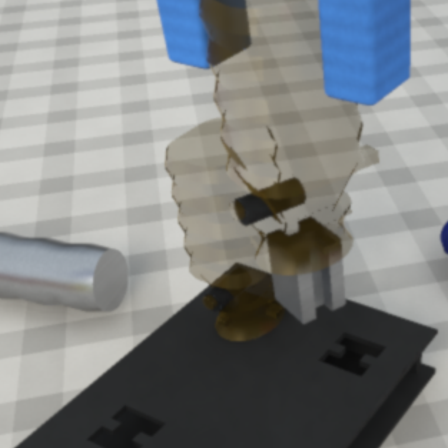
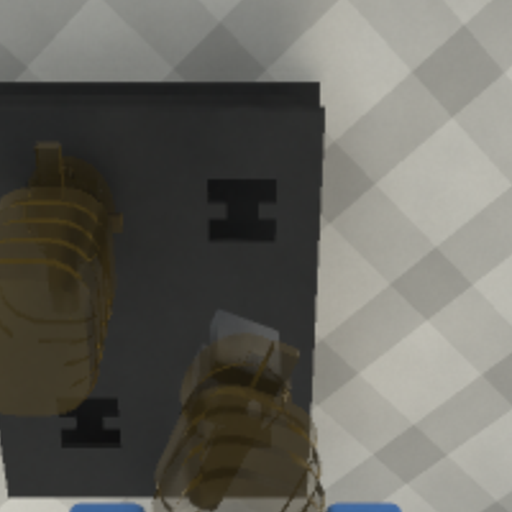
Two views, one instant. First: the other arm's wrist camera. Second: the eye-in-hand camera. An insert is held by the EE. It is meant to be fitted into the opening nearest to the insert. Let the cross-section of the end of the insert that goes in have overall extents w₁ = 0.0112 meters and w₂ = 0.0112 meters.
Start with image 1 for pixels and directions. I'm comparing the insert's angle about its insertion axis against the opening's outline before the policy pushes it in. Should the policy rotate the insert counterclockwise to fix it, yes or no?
Yes.
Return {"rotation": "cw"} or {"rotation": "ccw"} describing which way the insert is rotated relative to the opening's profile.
{"rotation": "cw"}
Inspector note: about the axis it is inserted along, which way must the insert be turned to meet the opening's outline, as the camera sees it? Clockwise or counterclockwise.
counterclockwise
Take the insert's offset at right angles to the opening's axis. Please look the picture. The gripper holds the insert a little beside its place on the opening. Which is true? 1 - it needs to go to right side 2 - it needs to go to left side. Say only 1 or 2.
1
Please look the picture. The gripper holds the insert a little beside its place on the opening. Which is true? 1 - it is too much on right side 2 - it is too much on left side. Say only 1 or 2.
2
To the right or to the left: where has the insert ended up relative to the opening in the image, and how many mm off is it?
To the left, 9.0 mm
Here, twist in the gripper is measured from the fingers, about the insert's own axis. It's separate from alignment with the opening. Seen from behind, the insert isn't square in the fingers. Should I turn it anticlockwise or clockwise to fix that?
anticlockwise
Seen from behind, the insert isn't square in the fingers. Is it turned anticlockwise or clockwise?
clockwise
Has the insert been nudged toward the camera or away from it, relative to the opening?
Toward it
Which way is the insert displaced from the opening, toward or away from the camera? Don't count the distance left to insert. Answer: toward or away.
toward
